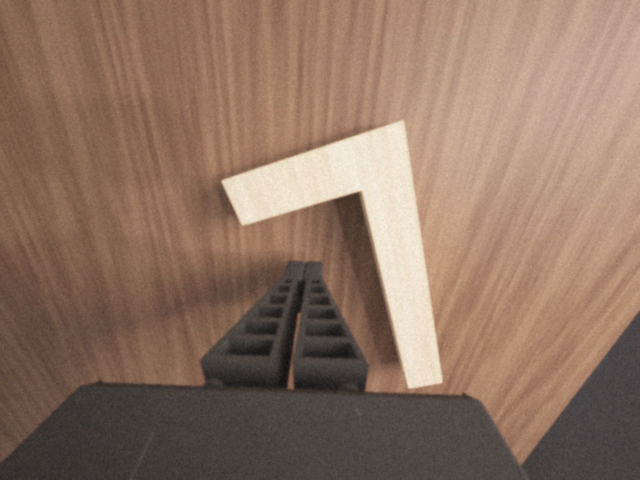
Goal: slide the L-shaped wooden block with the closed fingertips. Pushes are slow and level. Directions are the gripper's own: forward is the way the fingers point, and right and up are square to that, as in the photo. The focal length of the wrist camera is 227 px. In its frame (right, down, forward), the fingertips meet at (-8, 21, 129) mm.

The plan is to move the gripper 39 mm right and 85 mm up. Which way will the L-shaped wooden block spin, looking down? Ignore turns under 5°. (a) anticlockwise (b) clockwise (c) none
b
